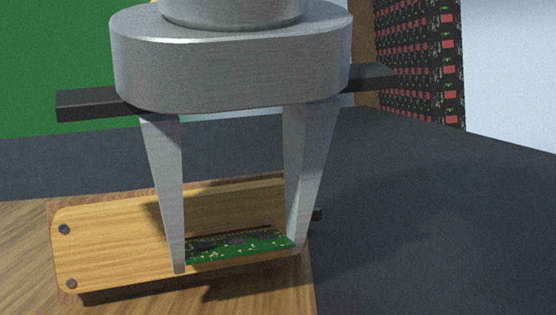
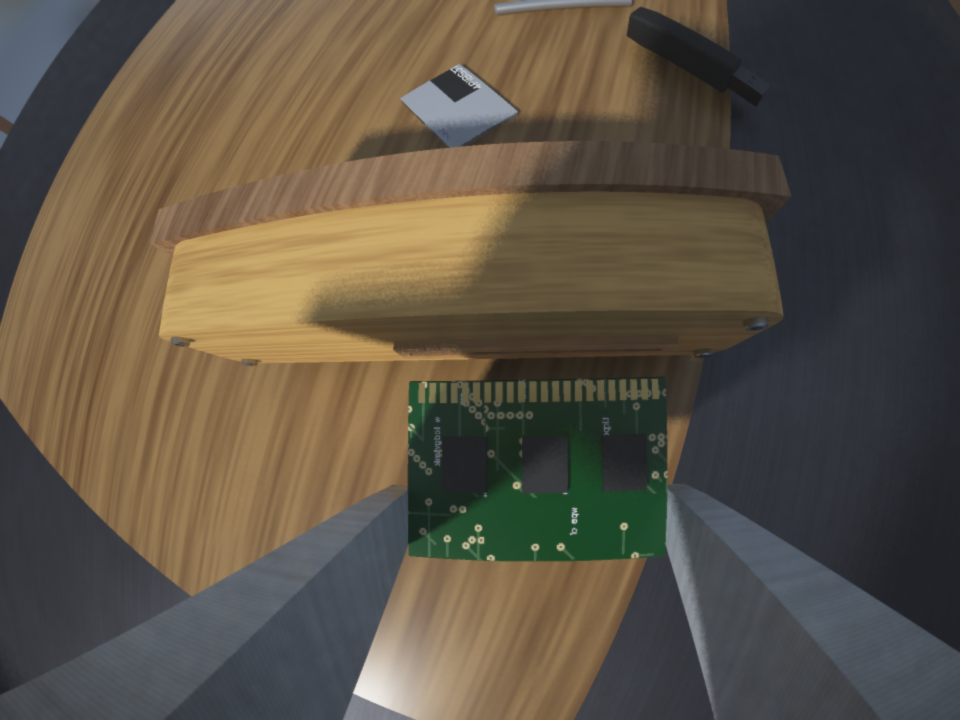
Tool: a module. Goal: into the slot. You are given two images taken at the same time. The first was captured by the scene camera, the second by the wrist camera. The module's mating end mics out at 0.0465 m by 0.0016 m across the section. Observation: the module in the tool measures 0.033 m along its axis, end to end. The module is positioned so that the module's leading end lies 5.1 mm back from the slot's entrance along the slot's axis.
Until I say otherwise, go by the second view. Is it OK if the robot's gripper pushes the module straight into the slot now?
Yes. It's lined up and straight, so push it straight in.
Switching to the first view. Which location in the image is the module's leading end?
[225, 235]
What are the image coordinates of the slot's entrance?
[223, 233]
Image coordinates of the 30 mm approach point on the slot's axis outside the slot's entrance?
[237, 249]
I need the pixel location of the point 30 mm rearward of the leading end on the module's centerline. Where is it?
[240, 252]
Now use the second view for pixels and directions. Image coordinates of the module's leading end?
[537, 379]
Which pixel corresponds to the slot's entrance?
[536, 352]
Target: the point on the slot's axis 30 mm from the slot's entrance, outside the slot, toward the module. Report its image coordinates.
[537, 519]
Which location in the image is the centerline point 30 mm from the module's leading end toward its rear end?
[536, 547]
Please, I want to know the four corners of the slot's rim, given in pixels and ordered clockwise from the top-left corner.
[408, 353], [664, 348], [661, 350], [411, 355]
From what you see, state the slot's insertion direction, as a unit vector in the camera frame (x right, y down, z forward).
[0.00, -0.98, 0.17]
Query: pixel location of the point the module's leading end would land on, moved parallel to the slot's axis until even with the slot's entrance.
[536, 351]
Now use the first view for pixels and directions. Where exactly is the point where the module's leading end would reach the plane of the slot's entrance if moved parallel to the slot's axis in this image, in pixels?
[223, 233]
